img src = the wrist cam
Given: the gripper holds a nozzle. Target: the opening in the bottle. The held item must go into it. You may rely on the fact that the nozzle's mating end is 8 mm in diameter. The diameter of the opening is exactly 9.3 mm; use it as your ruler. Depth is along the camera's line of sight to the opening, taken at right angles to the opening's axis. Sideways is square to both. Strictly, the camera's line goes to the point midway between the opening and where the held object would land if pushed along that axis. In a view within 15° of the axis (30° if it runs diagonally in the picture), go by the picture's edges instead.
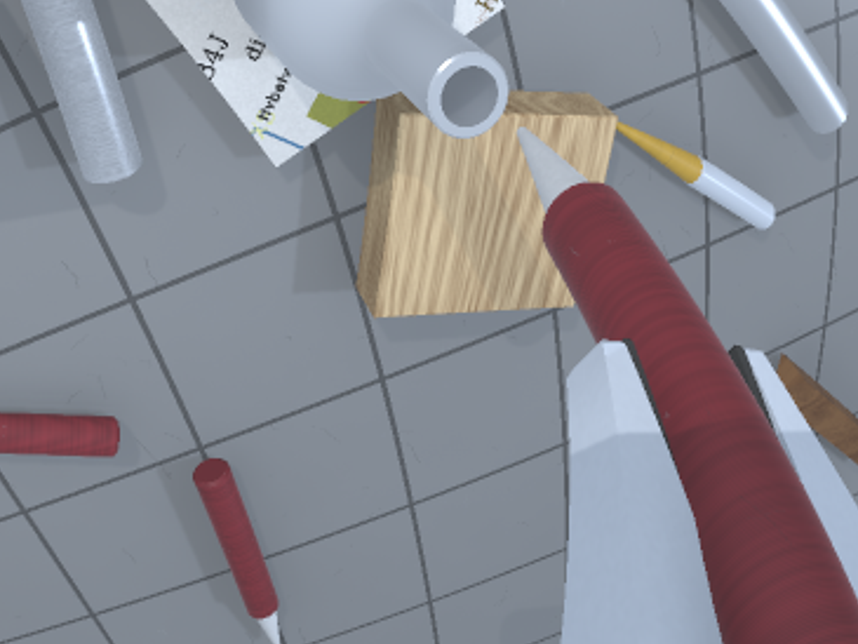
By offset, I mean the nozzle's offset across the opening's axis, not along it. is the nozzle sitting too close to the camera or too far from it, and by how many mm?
too far from the camera, 2.7 mm

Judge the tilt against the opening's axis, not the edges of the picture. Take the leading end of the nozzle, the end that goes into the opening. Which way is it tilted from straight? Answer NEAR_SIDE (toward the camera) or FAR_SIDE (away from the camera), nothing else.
FAR_SIDE
